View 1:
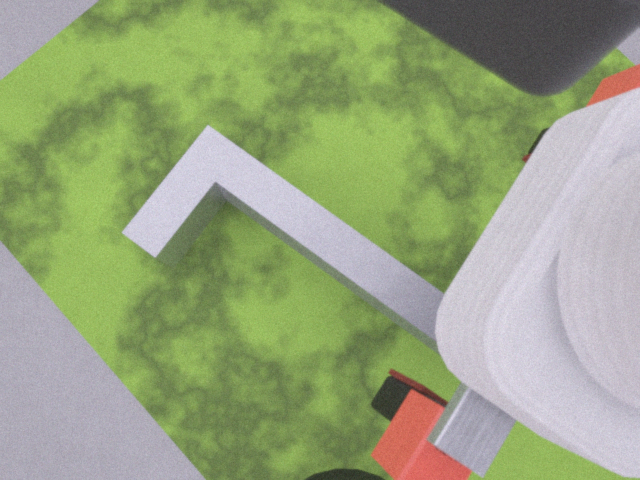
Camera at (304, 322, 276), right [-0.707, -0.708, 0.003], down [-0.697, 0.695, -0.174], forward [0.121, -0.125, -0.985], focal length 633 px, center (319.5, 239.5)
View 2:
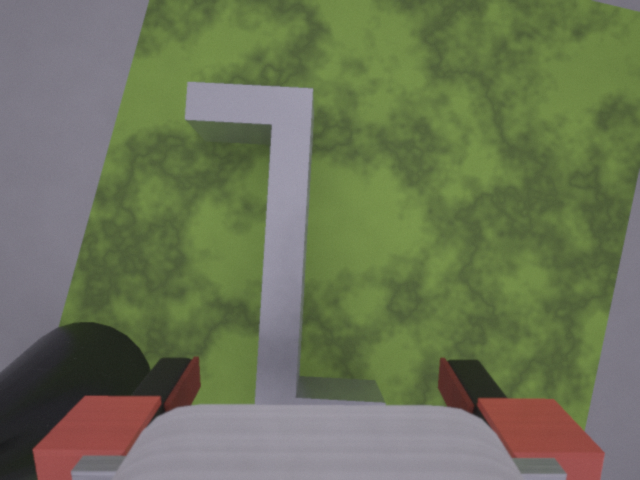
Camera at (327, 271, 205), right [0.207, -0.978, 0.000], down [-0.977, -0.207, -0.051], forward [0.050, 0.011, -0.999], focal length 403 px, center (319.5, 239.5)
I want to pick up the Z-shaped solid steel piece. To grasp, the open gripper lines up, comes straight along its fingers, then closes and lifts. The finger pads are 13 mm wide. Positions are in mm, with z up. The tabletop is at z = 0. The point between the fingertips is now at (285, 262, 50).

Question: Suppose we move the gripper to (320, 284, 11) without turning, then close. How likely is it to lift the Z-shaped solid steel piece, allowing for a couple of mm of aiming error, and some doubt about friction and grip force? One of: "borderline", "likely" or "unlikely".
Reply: likely

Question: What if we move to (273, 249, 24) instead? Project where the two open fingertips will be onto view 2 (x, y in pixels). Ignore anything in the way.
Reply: (241, 390) and (445, 391)
